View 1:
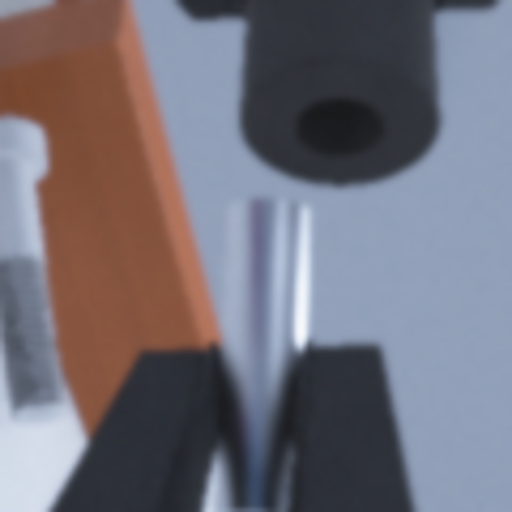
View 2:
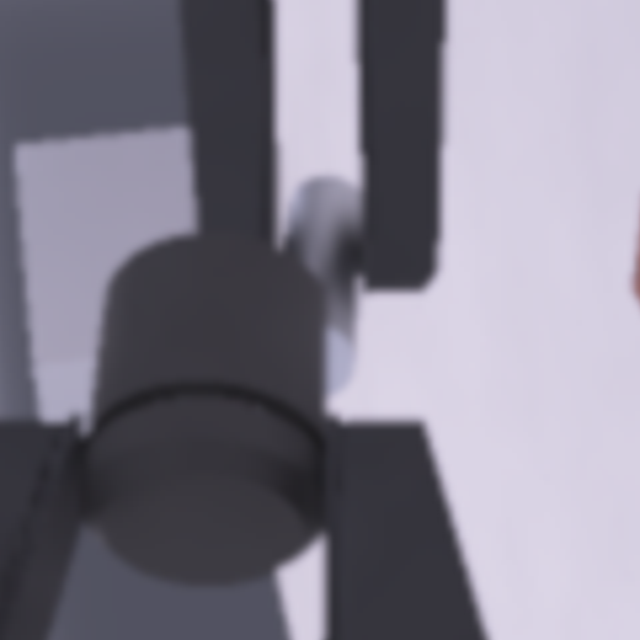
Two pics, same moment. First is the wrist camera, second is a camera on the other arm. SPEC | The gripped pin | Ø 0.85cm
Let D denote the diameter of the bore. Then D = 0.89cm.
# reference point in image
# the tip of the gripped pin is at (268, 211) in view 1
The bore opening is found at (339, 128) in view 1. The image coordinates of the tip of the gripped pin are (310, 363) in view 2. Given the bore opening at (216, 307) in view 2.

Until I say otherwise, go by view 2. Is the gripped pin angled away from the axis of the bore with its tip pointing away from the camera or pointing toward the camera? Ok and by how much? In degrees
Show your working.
Tip at (310, 363)
30 mm back along its center line: (326, 216)
If it were straight, that would be at (313, 147)
The difference has a component of 59.9 px away from the camera
At about 6.73 px/mm, that's 59.9 / 6.73 = 8.9 mm
Its tail end leans asin(8.9 / 30) = 17° that way, so its tip points toward the camera
=> 17 deg toward
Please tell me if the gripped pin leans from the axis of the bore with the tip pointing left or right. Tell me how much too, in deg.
3 deg left
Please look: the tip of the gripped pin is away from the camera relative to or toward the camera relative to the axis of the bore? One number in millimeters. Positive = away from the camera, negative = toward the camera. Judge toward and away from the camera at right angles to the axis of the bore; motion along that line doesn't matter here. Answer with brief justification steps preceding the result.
View 2: tip at (310, 363), bore at (216, 307)
View 1: tip at (268, 211), bore at (339, 128)
Let g be the gap along the axis, d the offset away from view 2's camera, and s the offset to the right in view 2
s ≈ 8.8 mm
In view 2 it looks -4.6 mm out along the axis: 0.74 g - 0.67 d + 0.03 s = -4.6
In view 1 it looks 8.7 mm out along the axis: 0.77 g + 0.63 d + 0.08 s = 8.7
Solving: g = 2.3 mm, d = 9.8 mm
=> 9.8
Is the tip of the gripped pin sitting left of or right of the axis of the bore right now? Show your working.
Tip at (310, 363), bore at (216, 307)
Gap along the axis ≈ 2.3 mm
Pushed straight in, it lands at (310, 381)
Its miss has a component of 96.7 px right
Scale that way ≈ 11.04 px/mm
Offset = 96.7 / 11.04 = 8.8 mm
=> right
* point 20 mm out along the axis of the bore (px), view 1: (339, 300)
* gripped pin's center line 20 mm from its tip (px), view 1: (260, 401)
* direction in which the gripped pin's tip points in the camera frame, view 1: [0.03, -0.96, 0.27]
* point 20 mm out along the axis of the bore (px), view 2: (227, 154)
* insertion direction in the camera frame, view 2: [0.01, 0.74, -0.68]
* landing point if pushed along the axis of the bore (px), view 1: (269, 194)
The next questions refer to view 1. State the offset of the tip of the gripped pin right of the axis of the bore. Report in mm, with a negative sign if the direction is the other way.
-7.0
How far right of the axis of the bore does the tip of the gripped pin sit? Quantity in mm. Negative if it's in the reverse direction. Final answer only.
-7.0
